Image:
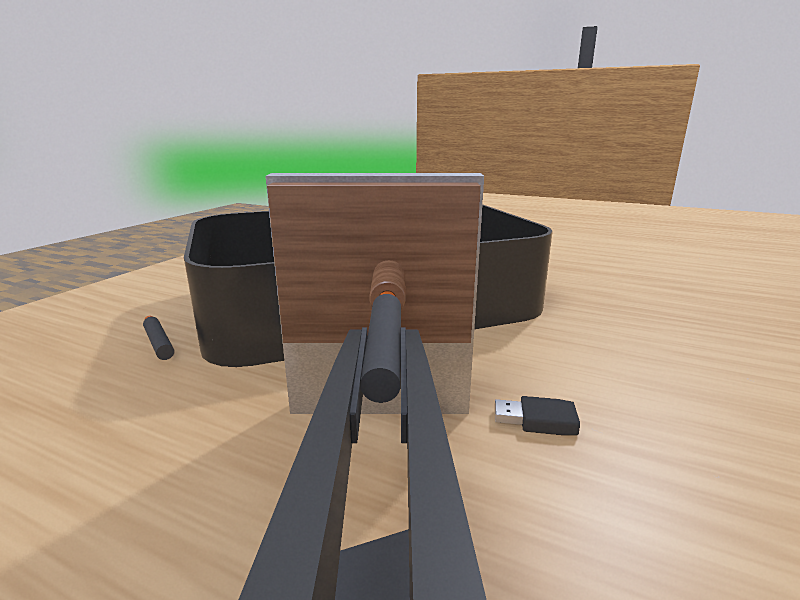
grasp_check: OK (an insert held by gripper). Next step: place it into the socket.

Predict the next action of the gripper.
It's lined up and straight, so slide it straight in.
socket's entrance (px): [387, 298]
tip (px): [387, 299]
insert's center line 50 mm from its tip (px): [381, 374]
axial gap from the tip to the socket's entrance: 0.2 mm
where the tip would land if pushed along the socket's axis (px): [387, 298]
